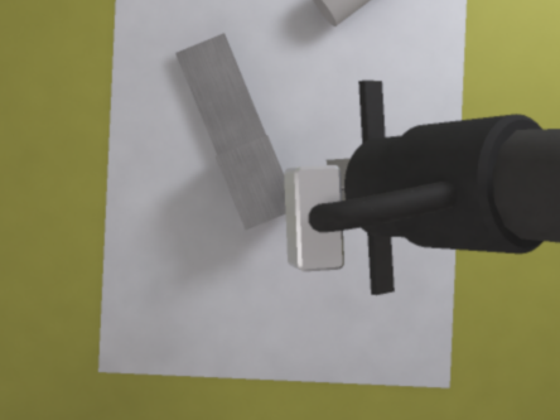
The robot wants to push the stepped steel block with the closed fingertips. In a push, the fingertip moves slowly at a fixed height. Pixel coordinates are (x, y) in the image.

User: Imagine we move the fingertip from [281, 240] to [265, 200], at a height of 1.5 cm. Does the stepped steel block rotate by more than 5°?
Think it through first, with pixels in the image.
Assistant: In the image, it goes mostly up.
The center of mass is at [248, 161].
The push's line passes through the center of mass.
Pushing up, through the center of mass, slides it with almost no turn.
Answer: No.
